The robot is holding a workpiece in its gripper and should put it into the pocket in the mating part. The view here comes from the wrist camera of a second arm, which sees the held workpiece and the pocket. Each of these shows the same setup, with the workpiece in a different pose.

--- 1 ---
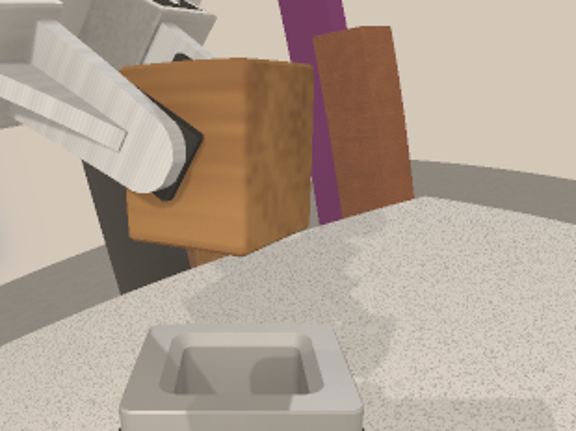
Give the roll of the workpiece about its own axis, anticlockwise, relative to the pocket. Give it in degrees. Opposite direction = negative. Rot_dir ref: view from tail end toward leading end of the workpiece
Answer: -32
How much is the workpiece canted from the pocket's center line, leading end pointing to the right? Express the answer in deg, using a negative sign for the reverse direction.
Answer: 0
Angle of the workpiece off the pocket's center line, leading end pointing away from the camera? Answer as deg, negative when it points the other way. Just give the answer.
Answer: 3
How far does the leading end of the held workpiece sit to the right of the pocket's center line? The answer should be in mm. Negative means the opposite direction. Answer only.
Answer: -3.0
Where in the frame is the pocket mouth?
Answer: (241, 359)
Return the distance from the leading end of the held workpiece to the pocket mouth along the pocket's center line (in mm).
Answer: 21.1 mm

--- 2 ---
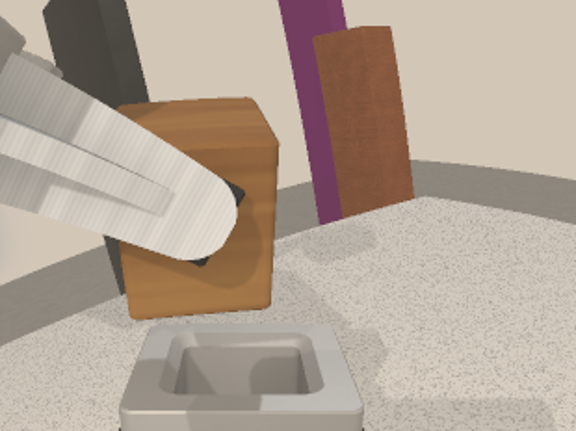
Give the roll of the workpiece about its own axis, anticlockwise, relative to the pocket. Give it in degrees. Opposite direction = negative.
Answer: 8
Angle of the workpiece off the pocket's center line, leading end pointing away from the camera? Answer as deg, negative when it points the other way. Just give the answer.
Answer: 19
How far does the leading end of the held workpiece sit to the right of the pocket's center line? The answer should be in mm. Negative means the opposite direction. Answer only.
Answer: -7.0
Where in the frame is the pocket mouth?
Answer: (241, 359)
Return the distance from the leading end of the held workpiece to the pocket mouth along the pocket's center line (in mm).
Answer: 14.0 mm

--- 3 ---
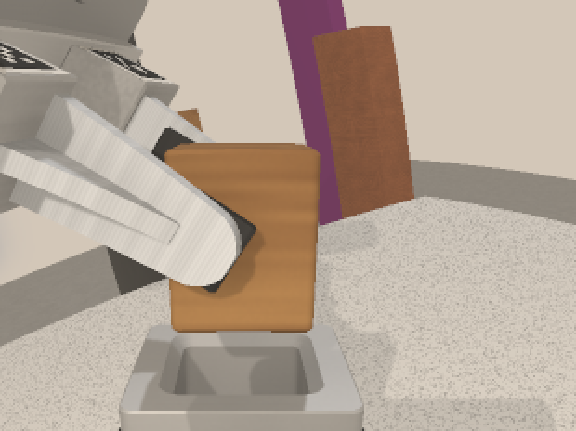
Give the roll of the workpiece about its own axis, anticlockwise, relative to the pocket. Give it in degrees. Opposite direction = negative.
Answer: 0
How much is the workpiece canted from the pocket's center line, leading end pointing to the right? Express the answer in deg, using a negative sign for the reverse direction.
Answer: 0
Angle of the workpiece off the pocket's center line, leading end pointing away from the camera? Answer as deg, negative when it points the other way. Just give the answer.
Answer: 0
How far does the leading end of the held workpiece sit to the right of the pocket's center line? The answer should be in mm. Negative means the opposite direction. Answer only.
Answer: 0.1
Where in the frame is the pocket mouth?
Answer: (241, 359)
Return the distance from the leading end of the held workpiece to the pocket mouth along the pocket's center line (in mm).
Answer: 8.7 mm

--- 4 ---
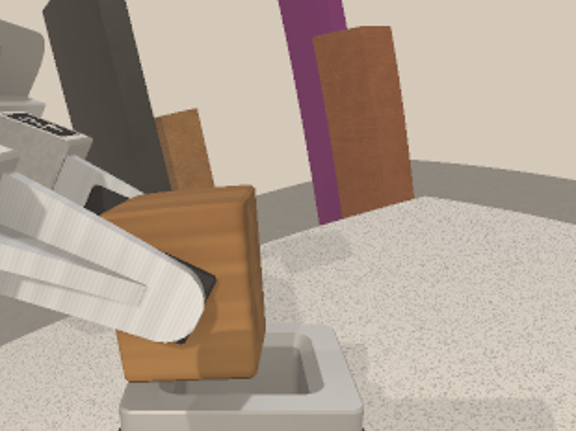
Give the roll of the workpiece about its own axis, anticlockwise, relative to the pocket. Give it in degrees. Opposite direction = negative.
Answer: -7
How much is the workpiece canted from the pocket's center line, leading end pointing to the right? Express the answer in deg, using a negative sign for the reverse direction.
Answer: 5
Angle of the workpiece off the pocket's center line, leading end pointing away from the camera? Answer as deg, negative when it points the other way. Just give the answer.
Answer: 0
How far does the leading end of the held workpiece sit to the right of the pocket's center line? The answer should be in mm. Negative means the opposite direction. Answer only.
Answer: -6.7
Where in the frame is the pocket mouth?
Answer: (241, 359)
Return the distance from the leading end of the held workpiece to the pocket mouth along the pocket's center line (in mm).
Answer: 1.1 mm

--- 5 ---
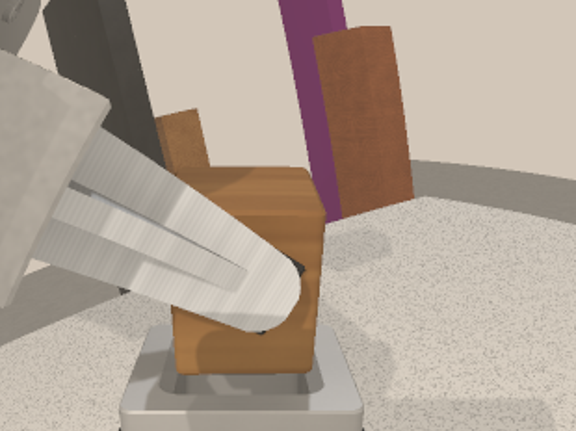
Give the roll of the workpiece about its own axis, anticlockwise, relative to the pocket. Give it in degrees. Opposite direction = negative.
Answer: 1
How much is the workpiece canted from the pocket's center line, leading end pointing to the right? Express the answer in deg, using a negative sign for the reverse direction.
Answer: 0
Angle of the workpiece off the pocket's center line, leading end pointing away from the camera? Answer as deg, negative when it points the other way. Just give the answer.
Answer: 12
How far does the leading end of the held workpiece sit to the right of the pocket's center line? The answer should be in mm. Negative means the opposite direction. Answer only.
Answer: 0.2
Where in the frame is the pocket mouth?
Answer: (241, 359)
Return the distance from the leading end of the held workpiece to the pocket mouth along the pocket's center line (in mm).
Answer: 3.8 mm

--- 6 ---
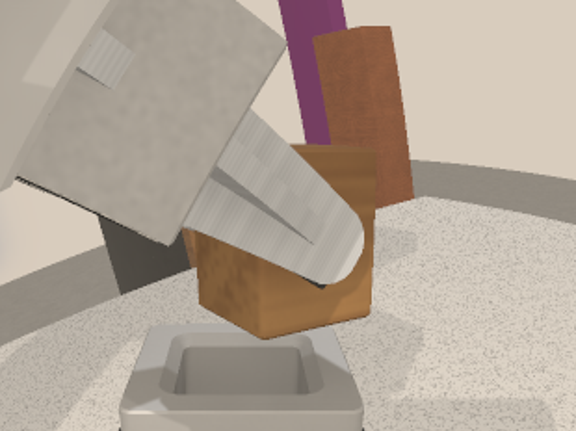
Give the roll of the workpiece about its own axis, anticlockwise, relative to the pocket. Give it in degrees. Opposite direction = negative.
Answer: 30
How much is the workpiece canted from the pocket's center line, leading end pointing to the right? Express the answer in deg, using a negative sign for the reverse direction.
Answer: 2
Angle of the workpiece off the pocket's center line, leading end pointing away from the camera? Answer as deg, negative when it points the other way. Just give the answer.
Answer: -1
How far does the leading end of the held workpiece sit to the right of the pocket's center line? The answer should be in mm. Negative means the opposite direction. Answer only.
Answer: 6.5
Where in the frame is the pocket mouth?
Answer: (241, 359)
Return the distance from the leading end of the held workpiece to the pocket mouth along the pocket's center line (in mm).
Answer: 8.7 mm

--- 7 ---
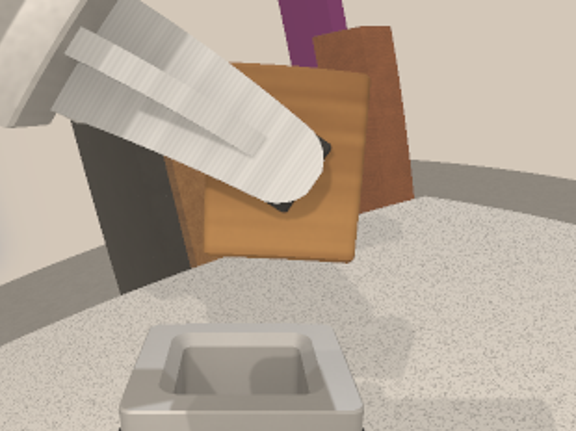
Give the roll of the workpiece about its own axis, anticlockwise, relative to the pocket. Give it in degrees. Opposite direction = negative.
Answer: 2
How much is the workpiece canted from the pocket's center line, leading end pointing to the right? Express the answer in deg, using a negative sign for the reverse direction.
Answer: -3
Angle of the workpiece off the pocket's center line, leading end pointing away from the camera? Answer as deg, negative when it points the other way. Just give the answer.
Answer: -1
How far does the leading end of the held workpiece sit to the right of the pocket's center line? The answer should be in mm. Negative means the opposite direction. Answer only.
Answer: 4.8
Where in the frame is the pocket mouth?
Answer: (241, 359)
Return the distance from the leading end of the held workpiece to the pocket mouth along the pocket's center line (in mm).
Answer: 19.5 mm

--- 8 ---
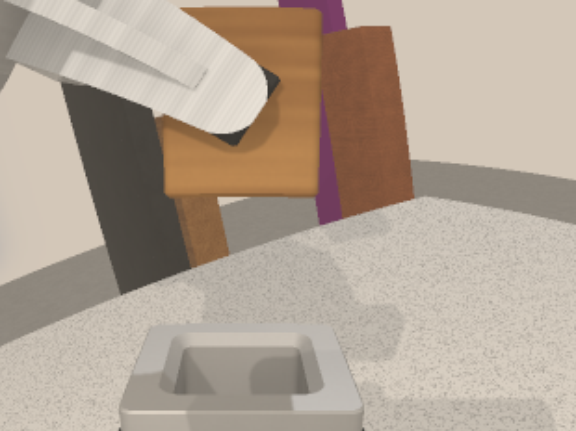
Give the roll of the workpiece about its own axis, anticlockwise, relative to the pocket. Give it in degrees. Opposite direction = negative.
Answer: 0
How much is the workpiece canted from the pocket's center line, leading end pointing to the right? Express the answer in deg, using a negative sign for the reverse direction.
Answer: 0
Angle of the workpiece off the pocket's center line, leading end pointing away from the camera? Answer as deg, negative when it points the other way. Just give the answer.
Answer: 0
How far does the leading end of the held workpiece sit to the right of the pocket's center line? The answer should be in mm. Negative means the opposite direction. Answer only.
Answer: 0.0
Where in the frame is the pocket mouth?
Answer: (241, 359)
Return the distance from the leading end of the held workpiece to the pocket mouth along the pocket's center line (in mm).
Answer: 27.8 mm
